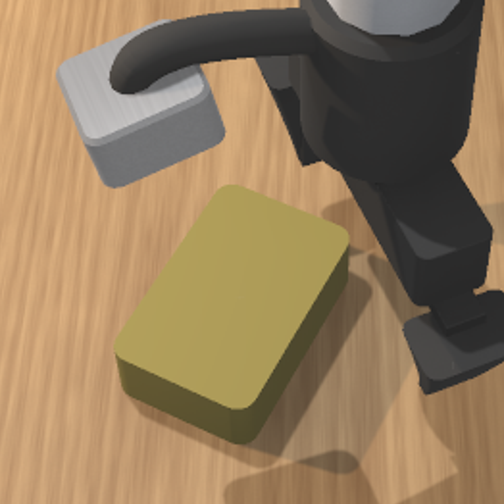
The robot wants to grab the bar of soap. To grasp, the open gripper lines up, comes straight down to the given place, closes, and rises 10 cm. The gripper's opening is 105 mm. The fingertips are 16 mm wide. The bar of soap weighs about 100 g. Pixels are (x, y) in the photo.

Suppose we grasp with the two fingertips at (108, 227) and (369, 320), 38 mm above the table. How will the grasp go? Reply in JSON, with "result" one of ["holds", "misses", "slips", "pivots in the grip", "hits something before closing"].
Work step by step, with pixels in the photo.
Way in: clear.
Between the pads: nothing. They close 11 mm short of it.
Answer: {"result": "misses"}
